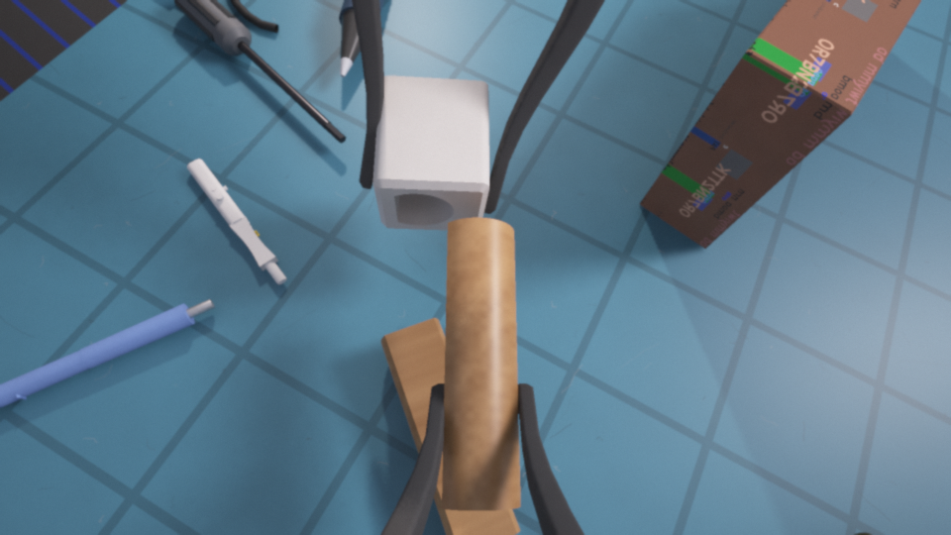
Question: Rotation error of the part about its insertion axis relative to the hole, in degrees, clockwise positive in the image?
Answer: -18

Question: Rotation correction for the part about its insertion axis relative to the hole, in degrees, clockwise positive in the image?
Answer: +18

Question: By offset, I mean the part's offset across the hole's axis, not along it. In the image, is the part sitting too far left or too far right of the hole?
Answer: Right

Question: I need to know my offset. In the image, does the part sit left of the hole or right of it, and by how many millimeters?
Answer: Right of it, 18 mm

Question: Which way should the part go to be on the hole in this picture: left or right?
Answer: left

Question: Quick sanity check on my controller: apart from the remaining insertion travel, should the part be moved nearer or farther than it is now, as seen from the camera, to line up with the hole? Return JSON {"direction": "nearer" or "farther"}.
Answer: {"direction": "farther"}

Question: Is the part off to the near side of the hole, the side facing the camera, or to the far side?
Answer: near

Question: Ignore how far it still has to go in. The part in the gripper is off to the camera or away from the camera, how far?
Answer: To the camera, 5 mm.
